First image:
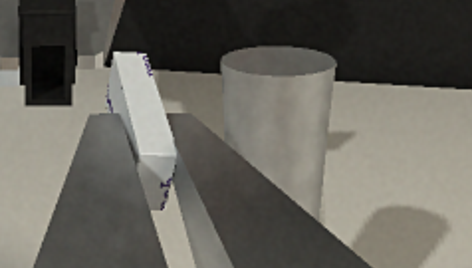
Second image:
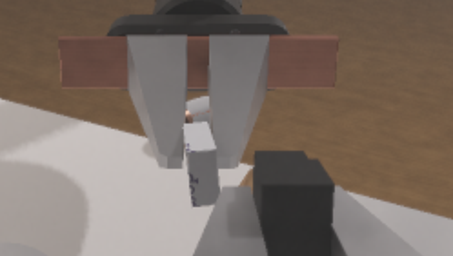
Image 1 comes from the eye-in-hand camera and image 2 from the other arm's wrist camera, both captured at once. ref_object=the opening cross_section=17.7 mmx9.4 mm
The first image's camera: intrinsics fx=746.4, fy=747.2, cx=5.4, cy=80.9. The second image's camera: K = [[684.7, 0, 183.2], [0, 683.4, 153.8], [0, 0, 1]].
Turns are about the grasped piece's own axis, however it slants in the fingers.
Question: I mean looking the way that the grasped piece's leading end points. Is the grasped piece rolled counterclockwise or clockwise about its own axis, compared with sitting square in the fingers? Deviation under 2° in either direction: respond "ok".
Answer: Clockwise
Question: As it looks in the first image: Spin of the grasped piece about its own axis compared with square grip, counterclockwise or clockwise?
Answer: Clockwise
